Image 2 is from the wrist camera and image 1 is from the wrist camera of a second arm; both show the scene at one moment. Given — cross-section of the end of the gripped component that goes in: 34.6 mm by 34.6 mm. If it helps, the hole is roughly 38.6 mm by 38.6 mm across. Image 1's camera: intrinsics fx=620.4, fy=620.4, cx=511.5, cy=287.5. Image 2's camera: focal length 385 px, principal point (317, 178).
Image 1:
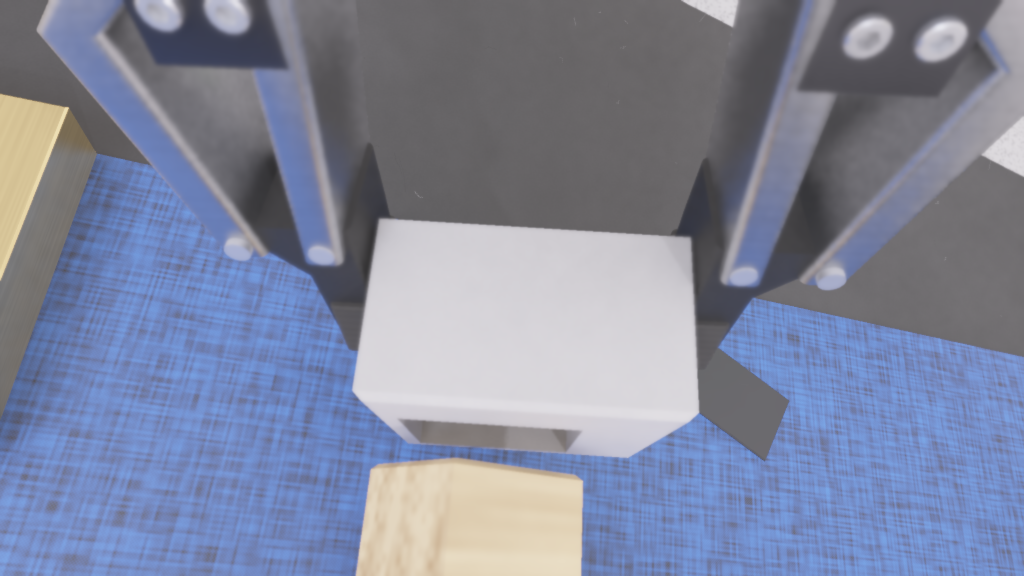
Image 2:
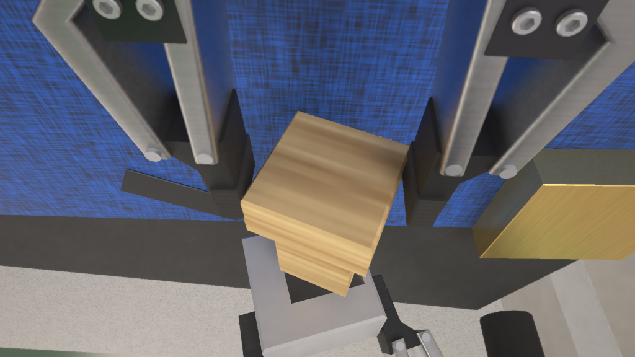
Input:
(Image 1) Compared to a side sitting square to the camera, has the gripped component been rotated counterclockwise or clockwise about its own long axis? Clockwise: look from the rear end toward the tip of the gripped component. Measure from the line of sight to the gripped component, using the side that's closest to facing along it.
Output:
Clockwise
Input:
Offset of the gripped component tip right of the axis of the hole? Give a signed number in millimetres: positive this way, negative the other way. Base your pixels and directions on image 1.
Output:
-3.2
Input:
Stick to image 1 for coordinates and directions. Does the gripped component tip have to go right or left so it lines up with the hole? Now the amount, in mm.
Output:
Right, 3.2 mm
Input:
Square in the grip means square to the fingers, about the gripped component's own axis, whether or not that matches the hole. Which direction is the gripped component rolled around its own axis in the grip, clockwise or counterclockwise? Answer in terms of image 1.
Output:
Clockwise
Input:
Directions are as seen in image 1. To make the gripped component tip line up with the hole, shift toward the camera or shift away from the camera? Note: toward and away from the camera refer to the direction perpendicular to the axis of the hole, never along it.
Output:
Away
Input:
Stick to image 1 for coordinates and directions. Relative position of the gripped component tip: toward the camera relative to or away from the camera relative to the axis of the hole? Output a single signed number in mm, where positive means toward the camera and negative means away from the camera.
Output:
1.3
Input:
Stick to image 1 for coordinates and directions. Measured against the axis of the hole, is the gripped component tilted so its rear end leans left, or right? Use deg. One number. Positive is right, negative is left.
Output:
0
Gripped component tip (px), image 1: (475, 469)
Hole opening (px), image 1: (491, 437)
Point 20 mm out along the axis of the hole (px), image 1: (484, 528)
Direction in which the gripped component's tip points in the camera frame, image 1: [0.06, -0.93, 0.36]
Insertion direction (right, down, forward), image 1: [0.06, -0.93, 0.36]
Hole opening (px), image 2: (318, 259)
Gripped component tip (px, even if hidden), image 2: (325, 254)
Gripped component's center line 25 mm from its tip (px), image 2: (326, 231)
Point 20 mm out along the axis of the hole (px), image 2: (319, 242)
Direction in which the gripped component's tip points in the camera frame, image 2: [-0.01, 0.58, 0.81]
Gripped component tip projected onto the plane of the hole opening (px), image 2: (325, 260)
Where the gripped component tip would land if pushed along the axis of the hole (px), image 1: (477, 435)
